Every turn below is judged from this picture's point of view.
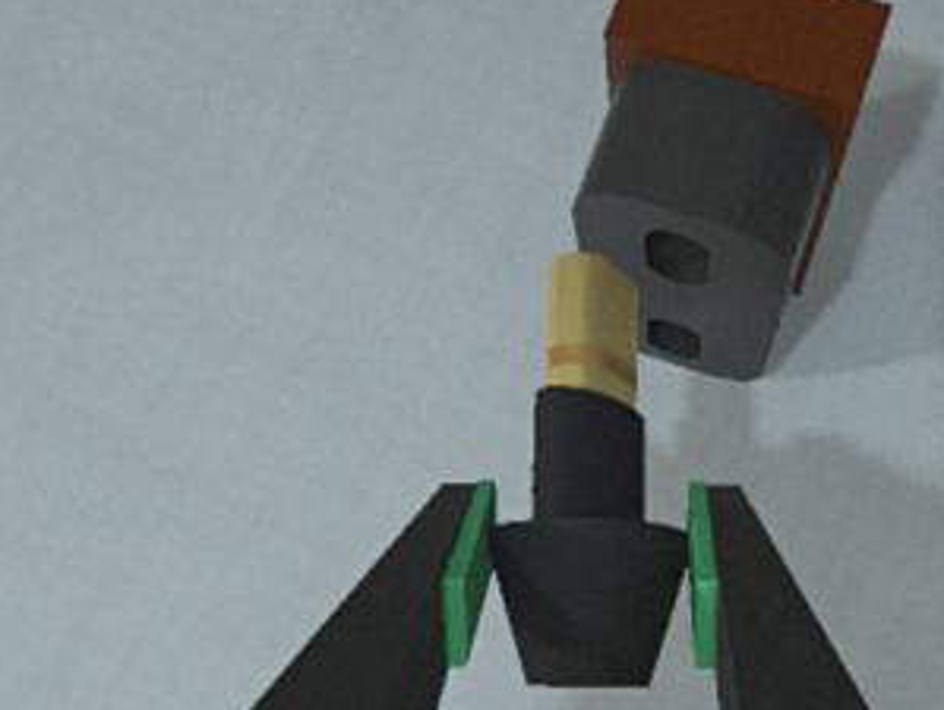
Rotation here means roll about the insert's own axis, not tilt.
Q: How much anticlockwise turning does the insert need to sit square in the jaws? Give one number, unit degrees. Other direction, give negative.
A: -22
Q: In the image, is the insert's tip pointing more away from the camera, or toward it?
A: away
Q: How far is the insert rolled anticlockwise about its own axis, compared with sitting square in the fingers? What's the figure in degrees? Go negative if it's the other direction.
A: +22
